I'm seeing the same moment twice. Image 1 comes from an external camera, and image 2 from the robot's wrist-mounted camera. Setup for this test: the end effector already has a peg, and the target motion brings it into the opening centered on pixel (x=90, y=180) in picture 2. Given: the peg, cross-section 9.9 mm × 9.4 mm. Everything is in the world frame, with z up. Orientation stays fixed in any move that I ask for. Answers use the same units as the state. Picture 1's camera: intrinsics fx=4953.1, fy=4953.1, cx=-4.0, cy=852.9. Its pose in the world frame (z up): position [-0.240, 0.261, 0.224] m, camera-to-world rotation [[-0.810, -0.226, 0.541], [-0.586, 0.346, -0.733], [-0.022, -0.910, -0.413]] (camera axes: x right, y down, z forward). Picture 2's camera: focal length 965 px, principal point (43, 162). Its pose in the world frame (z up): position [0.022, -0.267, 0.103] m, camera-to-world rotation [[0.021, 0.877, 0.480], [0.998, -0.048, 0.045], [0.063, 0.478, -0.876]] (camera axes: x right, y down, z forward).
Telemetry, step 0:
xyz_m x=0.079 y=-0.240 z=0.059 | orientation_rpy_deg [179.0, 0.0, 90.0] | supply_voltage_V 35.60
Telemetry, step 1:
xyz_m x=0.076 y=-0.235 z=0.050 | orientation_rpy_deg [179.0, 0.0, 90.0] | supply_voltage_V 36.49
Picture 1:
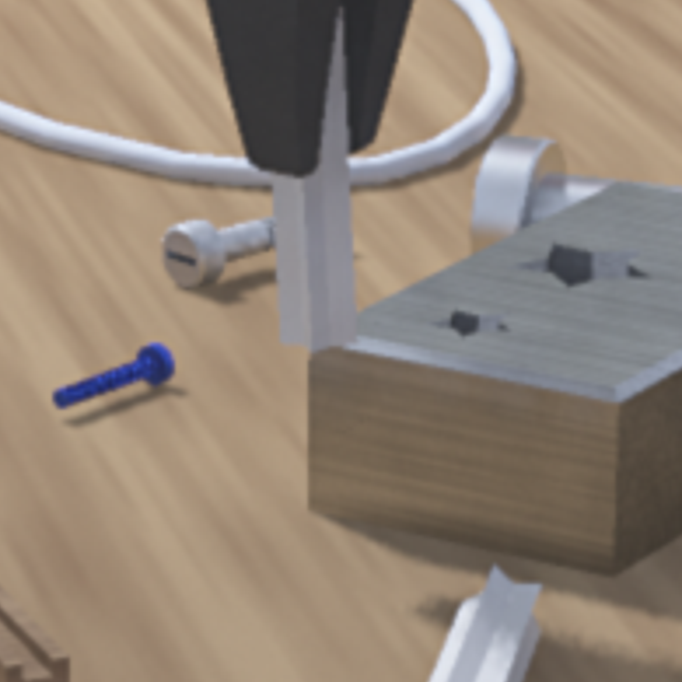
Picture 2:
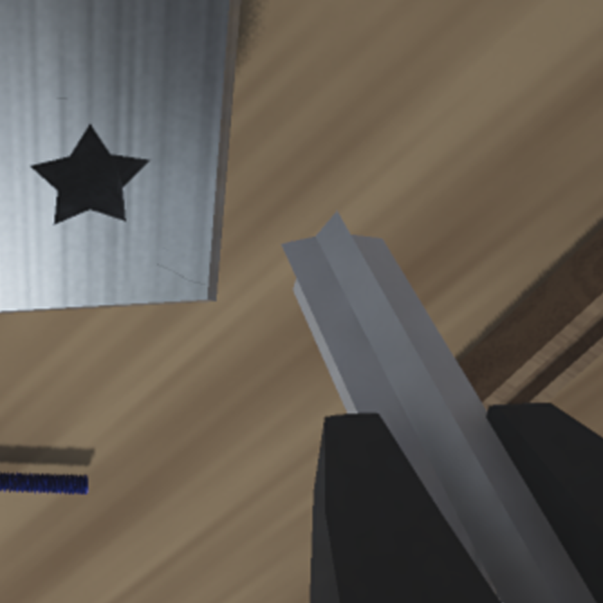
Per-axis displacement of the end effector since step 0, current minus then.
x=-0.003 y=0.005 z=-0.009
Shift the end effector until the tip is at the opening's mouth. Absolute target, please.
x=0.068 y=-0.258 z=0.047
